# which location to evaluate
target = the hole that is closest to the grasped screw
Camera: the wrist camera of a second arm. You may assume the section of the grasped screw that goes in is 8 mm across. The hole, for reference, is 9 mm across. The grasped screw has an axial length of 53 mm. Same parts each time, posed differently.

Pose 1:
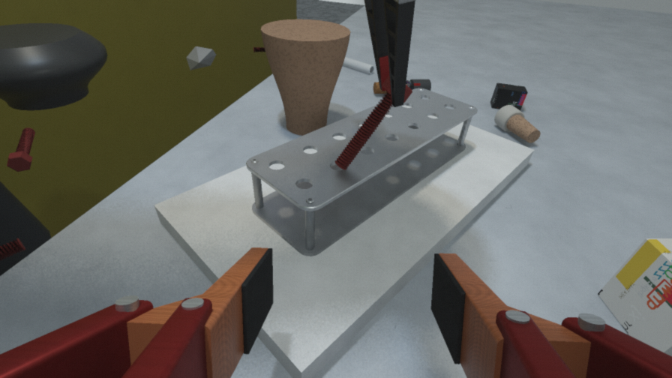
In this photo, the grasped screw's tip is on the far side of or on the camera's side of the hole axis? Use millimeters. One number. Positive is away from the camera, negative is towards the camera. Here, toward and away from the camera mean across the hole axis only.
-2.9
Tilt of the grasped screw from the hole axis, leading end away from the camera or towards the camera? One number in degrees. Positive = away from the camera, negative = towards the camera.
-15
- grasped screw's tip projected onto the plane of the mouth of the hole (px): (340, 169)
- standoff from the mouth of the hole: 2.2 mm

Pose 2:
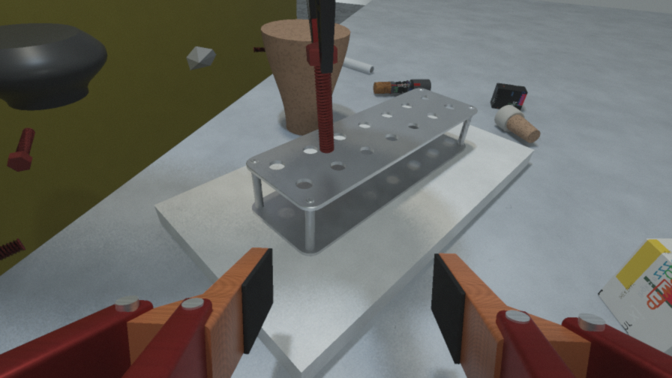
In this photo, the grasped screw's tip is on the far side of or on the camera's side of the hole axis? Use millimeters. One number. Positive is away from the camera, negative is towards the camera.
-1.4
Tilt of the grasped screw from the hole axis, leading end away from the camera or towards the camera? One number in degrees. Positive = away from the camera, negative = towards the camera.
1
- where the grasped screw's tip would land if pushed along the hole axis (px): (326, 166)
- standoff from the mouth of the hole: 10.9 mm

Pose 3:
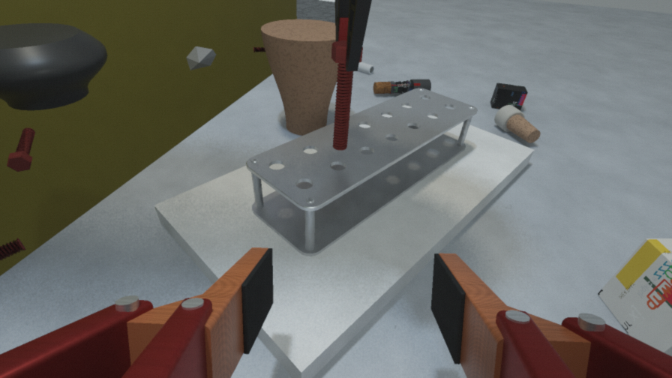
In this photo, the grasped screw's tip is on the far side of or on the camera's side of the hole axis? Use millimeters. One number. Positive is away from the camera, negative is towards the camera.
2.4
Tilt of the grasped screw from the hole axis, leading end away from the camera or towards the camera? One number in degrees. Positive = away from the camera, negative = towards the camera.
-1
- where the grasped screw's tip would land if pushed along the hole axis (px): (338, 163)
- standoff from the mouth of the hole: 10.7 mm

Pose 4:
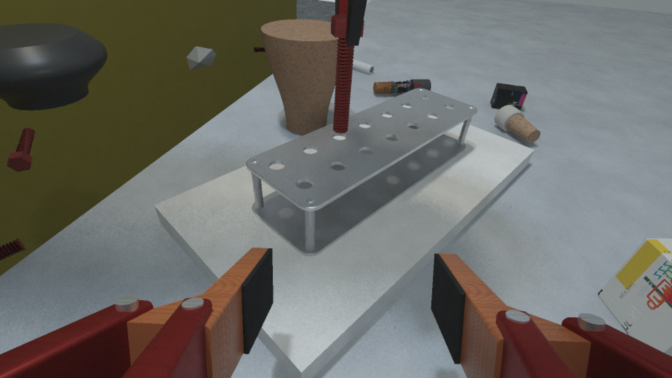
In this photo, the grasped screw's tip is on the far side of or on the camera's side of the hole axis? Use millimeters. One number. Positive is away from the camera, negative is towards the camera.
0.0
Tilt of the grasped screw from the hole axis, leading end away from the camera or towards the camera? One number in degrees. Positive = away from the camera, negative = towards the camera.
0
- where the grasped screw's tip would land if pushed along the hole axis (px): (338, 165)
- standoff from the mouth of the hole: 22.2 mm

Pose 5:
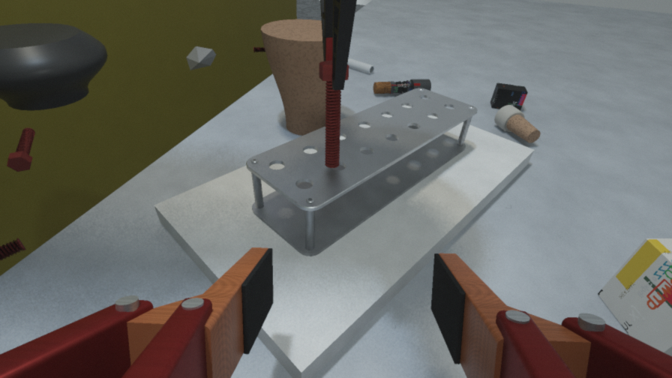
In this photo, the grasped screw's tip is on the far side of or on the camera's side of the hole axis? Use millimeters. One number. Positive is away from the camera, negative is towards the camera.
-2.9
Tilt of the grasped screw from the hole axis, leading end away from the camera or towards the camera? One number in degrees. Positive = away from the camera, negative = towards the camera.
-7
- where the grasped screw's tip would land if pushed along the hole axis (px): (331, 168)
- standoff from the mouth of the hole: 2.3 mm

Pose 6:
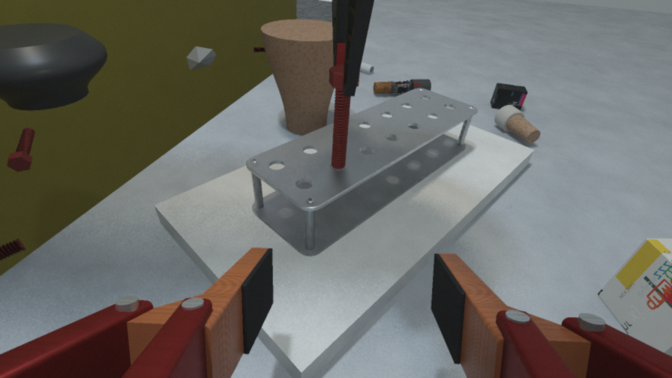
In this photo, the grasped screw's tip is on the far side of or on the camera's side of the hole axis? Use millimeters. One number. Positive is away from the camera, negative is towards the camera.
-0.5
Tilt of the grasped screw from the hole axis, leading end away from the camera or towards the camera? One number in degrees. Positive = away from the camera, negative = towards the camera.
0
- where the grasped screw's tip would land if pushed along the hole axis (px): (338, 166)
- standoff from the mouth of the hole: 0.7 mm

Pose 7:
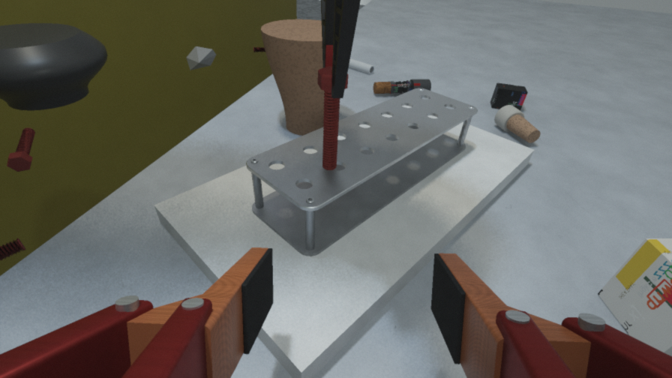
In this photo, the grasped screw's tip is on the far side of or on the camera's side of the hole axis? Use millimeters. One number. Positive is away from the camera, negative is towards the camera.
-1.5
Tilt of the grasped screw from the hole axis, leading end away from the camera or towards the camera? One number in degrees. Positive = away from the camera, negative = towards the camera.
1
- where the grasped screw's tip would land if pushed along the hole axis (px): (329, 166)
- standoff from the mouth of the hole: 0.2 mm

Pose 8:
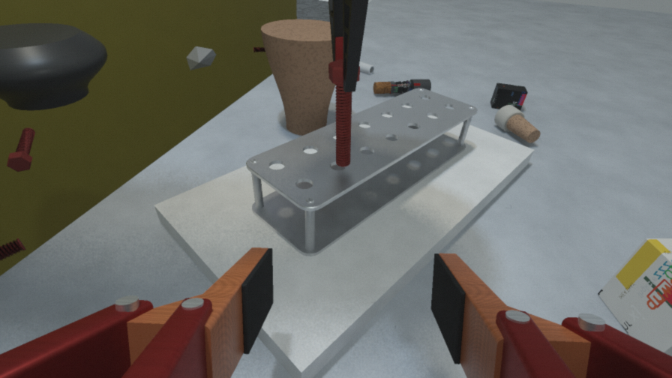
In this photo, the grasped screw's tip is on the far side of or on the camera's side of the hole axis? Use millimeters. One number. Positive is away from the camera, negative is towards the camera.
-3.5
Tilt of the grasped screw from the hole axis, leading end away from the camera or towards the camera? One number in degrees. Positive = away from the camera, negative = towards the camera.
1
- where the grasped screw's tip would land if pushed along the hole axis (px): (342, 169)
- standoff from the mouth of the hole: 4.5 mm
